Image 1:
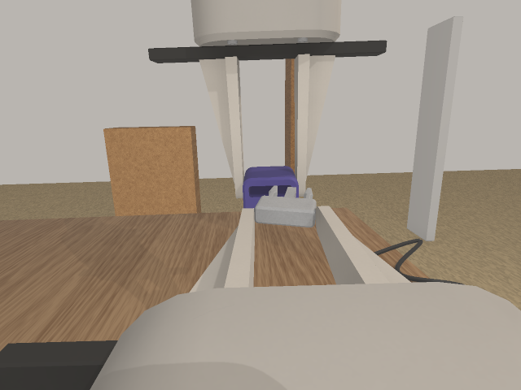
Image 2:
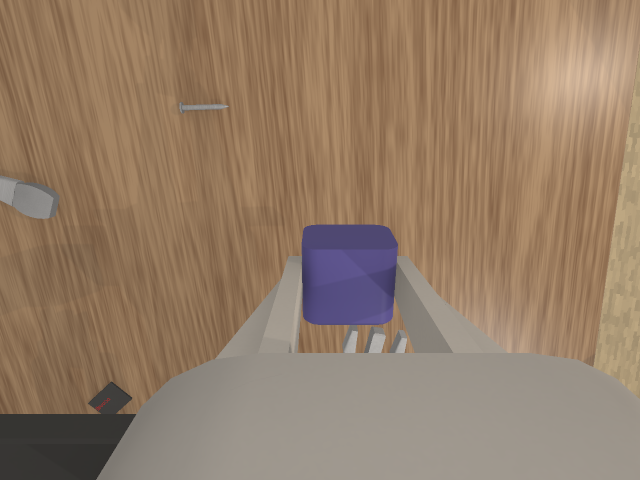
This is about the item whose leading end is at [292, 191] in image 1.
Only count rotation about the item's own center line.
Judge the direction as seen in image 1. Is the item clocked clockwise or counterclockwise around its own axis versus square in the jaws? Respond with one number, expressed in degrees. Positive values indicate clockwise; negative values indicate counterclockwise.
2
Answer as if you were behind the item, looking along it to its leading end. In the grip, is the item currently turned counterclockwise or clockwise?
Clockwise
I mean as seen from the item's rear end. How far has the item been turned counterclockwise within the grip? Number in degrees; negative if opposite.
-2
